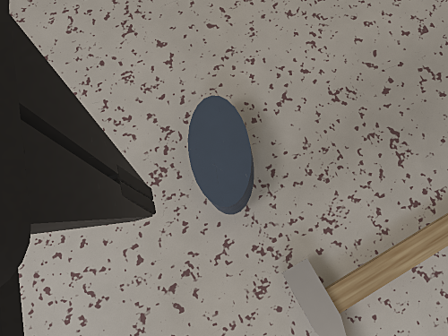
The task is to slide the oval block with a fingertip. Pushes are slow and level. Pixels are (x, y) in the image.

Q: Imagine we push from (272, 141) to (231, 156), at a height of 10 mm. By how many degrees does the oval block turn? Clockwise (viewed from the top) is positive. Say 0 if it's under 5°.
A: 0
